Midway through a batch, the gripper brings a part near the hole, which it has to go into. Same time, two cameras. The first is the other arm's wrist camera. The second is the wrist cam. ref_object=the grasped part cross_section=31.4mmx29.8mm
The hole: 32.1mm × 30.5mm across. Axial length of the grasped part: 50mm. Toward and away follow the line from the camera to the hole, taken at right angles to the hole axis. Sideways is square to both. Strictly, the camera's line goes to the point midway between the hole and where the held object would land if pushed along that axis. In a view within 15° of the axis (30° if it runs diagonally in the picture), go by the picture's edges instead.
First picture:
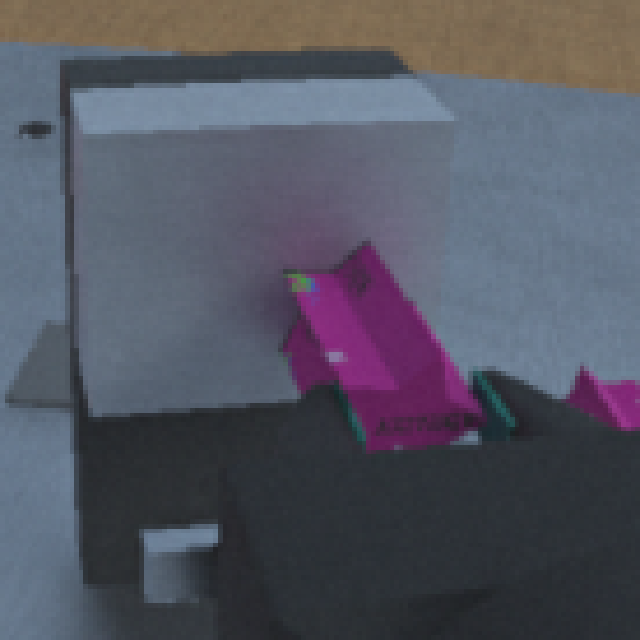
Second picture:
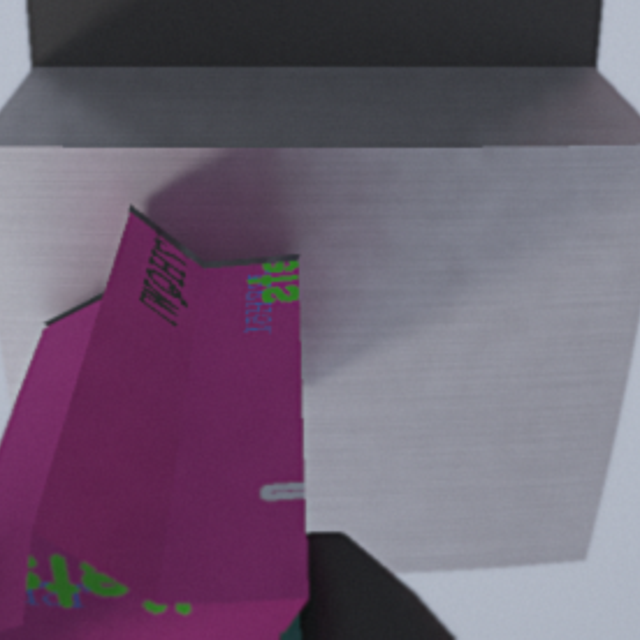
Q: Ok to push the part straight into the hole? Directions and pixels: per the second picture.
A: Yes. It's lined up and straight, so guide it straight in.
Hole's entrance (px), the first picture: [341, 307]
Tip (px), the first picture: [342, 309]
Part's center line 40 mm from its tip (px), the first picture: [395, 402]
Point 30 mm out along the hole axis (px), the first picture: [379, 374]
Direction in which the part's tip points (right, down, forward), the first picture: [-0.17, -0.52, 0.84]
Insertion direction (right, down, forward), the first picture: [-0.17, -0.52, 0.84]
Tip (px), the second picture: [182, 332]
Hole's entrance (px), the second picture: [183, 327]
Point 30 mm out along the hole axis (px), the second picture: [155, 499]
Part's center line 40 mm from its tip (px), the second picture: [141, 587]
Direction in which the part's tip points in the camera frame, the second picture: [0.00, -0.31, 0.95]
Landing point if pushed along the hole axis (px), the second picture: [183, 327]
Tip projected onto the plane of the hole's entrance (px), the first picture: [341, 307]
